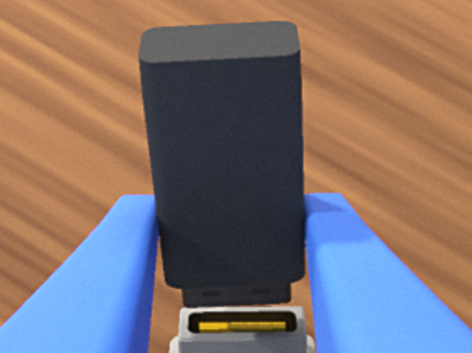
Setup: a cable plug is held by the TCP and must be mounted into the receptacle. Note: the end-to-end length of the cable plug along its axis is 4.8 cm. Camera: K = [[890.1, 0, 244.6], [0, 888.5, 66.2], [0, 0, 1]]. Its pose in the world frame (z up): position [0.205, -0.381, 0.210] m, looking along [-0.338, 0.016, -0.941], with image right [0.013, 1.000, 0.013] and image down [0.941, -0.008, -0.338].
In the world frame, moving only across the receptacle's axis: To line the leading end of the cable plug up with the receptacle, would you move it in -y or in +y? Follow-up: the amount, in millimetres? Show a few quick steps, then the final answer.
Move right ≈ 0.8 mm, along [0.01, 1.00, 0.01]
Move away from the camera ≈ -0.1 mm, along [-0.69, 0.01, -0.72]
y: 0.8 × 1.0 + -0.1 × 0.01 = 0.8 mm
=> +y, 0.8 mm
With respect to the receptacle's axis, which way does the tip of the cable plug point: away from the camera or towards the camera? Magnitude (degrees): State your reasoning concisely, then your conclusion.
If it were straight, the cable plug would be seen about 52° from end-on
It's seen about 47° from end-on
Its rear end leans 52 - 47 = 5° towards the camera, so its tip points away from the camera
=> away, 5 degrees
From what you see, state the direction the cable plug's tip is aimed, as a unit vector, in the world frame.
[0.66, 0.05, -0.75]
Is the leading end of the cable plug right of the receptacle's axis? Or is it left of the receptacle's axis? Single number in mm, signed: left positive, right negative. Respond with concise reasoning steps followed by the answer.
Tip at x=237, y=296, receptacle at x=242, y=321
Gap along the axis ≈ 5.2 mm
Pushed straight in, it lands at x=237, y=321
Its miss has a component of 5.0 px left
Scale that way ≈ 5.96 px/mm
Offset = 5.0 / 5.96 = 0.8 mm
=> 0.8
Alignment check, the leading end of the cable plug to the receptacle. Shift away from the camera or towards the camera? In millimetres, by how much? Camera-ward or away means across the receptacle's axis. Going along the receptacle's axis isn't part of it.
towards, 0.1 mm
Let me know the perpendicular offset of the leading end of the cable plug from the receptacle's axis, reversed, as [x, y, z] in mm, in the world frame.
[0.1, 0.8, 0.1]
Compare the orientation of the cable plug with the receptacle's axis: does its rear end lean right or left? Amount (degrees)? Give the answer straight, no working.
left, 3 degrees
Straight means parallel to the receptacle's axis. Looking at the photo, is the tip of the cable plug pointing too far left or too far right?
It's pointing too far right.
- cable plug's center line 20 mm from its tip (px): x=230, y=199
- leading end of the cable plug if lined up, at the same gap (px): x=242, y=296
